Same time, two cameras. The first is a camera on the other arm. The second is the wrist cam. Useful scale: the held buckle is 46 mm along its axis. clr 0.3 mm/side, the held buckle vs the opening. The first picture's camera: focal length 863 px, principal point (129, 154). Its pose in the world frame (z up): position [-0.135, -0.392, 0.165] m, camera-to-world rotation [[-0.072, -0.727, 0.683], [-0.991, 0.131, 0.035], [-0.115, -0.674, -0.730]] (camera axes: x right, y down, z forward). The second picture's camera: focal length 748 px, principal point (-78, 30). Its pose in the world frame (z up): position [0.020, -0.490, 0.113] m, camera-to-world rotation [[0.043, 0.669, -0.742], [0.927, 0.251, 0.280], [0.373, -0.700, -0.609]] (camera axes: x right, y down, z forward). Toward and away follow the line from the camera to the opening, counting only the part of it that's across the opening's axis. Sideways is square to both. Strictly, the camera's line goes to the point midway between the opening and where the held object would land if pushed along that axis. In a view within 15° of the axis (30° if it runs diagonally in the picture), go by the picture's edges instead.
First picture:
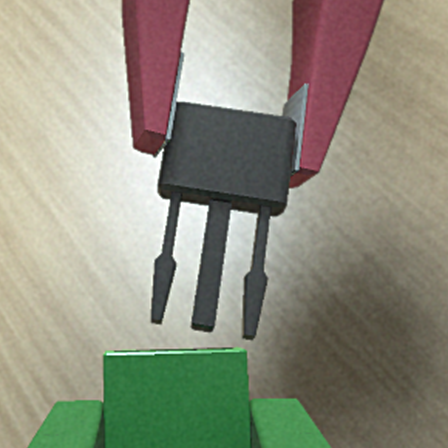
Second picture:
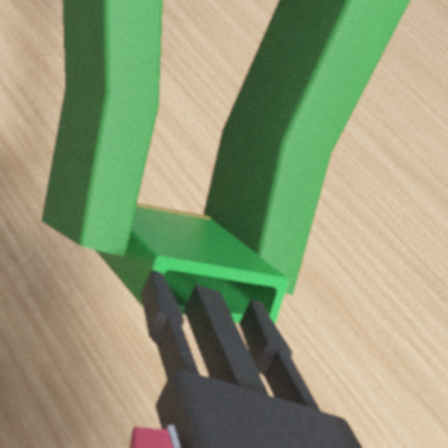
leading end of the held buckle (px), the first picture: (202, 329)
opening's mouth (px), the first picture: (173, 350)
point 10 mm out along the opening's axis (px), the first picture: (171, 298)
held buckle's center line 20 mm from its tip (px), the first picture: (216, 232)
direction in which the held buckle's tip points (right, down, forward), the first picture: [-0.17, 0.92, -0.34]
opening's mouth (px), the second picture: (217, 294)
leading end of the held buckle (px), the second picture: (200, 299)
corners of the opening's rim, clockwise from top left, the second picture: (164, 268), (278, 287), (269, 318), (155, 301)
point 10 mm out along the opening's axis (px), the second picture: (248, 323)
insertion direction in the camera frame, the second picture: [-0.15, -0.16, 0.98]
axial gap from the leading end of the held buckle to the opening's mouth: 0.004 m
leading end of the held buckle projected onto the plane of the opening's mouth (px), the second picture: (190, 288)
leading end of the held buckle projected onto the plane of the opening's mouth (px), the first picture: (202, 349)

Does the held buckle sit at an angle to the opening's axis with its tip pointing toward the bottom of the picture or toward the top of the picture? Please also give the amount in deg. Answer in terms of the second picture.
14.5° up

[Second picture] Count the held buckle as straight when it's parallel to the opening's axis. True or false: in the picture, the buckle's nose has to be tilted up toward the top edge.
False

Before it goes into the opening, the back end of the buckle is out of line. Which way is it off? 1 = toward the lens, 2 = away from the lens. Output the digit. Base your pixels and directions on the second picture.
1

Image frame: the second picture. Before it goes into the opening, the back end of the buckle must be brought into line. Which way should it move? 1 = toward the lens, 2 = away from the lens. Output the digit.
2

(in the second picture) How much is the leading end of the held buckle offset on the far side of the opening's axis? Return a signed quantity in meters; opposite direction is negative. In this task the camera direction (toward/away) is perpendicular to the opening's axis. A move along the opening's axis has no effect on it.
-0.005

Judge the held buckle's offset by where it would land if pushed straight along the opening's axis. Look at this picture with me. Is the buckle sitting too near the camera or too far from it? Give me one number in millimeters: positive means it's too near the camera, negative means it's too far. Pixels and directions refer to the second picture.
+5 mm

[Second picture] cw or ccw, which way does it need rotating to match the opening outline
ccw

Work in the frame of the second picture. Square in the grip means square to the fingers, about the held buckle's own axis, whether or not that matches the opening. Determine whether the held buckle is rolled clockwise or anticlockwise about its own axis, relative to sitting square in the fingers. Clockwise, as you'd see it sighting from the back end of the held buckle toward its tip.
clockwise
